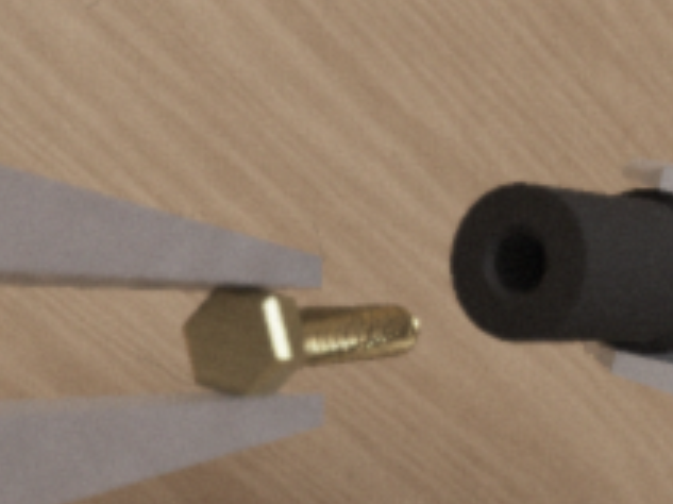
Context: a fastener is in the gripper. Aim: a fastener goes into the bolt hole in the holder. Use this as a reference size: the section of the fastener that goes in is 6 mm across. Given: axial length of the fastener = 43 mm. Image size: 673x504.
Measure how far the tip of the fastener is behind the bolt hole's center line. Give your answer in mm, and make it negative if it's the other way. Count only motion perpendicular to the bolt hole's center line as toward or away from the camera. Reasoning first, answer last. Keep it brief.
Tip at [395, 330], bolt hole at [516, 262]
Gap along the axis ≈ 2.8 mm
Pushed straight in, it lands at [409, 330]
Its miss has a component of 104.2 px away from the viewer
Scale that way ≈ 7.43 px/mm
Offset = 104.2 / 7.43 = 14.0 mm
Answer: 14.0
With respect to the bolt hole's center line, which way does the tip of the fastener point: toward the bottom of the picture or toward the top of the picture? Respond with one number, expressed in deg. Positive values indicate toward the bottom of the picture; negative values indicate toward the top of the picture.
-1
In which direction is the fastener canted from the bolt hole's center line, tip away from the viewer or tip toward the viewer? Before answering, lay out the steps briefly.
If it were straight, the fastener would be seen about 36° from end-on
It's seen about 19° from end-on
Its back end leans 36 - 19 = 17° toward the viewer, so its tip points away from the viewer
Answer: Away
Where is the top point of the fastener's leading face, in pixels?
[396, 305]
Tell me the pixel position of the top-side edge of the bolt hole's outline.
[517, 230]
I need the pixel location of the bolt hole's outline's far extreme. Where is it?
[489, 261]
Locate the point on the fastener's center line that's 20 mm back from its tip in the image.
[330, 335]
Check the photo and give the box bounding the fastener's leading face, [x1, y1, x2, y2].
[371, 305, 419, 355]
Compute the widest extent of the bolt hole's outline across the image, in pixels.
63
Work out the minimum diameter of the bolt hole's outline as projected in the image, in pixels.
53
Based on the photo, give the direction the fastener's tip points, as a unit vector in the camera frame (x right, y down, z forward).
[0.36, -0.01, 0.93]
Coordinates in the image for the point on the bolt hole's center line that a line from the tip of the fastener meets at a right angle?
[502, 261]
